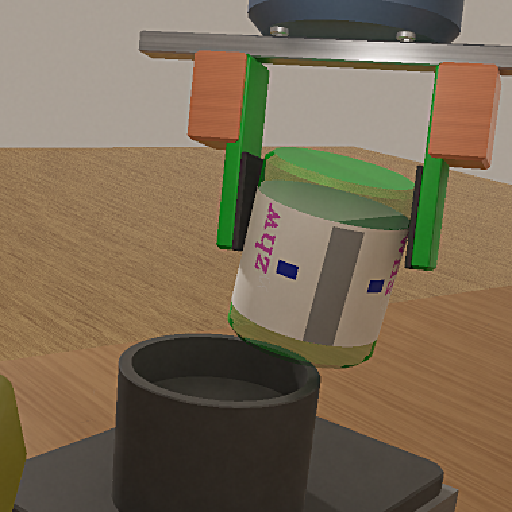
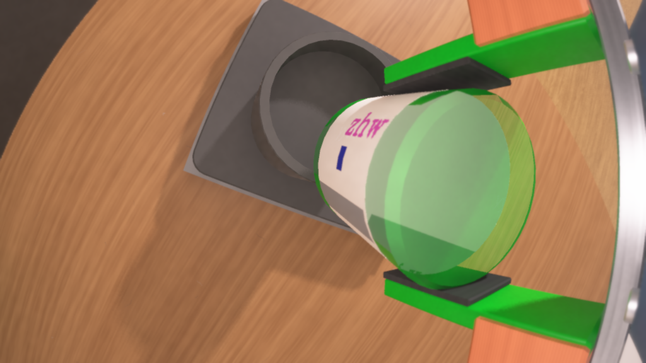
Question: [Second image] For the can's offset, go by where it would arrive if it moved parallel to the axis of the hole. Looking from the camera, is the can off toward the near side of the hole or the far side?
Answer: Far side

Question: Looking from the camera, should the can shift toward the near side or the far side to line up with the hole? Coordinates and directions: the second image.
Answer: Near side

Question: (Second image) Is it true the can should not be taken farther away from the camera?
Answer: Yes

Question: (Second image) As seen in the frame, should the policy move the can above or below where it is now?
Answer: Above

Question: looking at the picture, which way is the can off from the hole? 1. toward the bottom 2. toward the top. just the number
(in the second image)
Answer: 1

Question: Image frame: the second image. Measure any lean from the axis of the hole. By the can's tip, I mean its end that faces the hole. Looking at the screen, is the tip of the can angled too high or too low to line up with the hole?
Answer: Too high

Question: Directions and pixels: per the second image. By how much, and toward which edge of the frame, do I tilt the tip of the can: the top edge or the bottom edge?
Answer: 7° toward the bottom edge

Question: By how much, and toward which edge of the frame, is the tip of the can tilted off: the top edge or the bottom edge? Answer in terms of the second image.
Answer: 7° toward the top edge
